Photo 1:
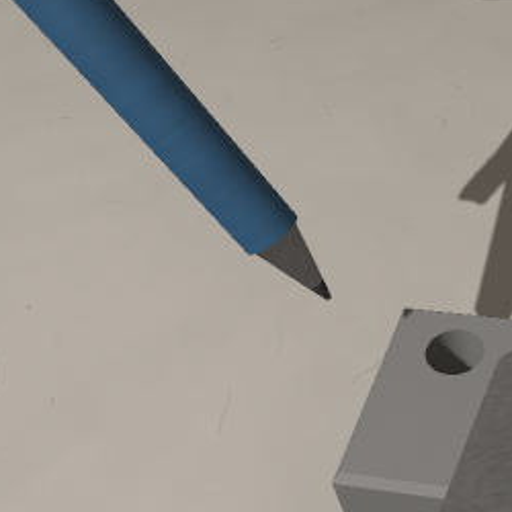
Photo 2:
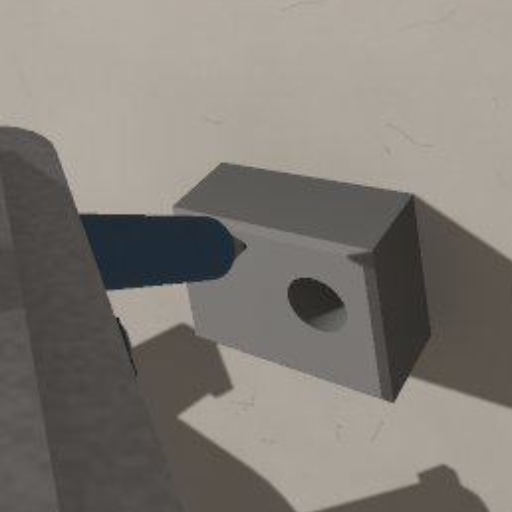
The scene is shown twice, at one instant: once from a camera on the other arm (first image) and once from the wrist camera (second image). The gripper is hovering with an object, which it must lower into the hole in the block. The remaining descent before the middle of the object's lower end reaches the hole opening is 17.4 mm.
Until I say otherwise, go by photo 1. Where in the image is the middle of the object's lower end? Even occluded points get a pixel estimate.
[329, 298]
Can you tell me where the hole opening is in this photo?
[454, 351]
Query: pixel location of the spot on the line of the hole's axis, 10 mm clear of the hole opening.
[449, 319]
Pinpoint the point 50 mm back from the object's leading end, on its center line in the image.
[138, 83]
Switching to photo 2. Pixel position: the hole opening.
[316, 304]
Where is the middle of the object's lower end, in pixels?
[244, 246]
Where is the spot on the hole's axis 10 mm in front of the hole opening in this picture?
[297, 330]
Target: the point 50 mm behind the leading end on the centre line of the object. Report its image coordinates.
[111, 251]
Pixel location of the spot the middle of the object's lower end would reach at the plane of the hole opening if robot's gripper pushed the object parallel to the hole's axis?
[281, 206]
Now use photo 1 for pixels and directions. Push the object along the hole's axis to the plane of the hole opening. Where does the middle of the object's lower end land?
[347, 356]
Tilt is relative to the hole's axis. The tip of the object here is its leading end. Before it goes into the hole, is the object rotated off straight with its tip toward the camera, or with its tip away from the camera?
It's rotated with its tip toward the camera.
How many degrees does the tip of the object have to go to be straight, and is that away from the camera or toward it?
17°, away from the camera
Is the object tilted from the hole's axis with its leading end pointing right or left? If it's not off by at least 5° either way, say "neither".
Right
